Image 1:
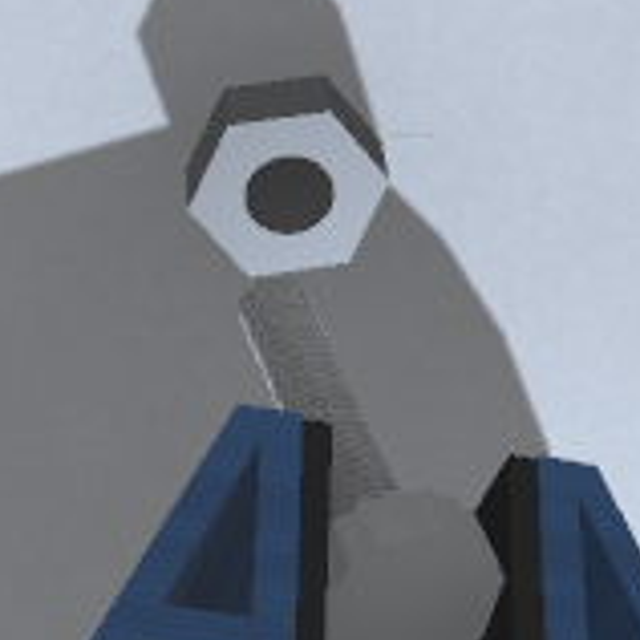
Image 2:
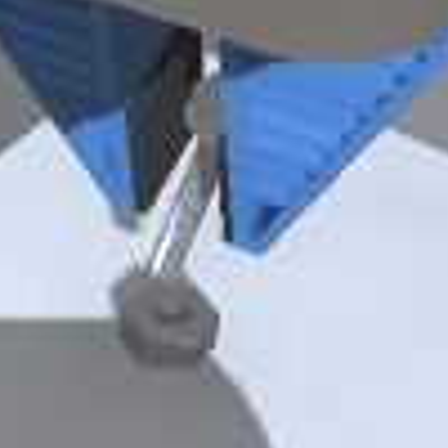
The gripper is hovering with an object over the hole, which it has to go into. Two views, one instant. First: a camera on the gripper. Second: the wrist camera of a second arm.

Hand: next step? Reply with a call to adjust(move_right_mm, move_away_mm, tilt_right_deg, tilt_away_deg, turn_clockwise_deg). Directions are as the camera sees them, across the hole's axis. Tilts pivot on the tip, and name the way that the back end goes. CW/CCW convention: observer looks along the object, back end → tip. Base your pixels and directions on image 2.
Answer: adjust(1.7, 2.3, -11, 4, 0)
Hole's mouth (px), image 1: (289, 195)
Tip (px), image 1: (271, 302)
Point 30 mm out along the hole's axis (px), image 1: (330, 495)
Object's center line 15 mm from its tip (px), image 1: (343, 463)
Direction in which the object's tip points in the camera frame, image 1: [-0.38, -0.45, 0.81]
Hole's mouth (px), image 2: (171, 310)
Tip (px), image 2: (163, 268)
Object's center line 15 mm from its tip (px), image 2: (201, 176)
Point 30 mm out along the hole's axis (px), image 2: (203, 105)
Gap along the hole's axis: 8.0 mm
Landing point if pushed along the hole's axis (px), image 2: (155, 320)
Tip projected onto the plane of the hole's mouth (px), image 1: (263, 232)
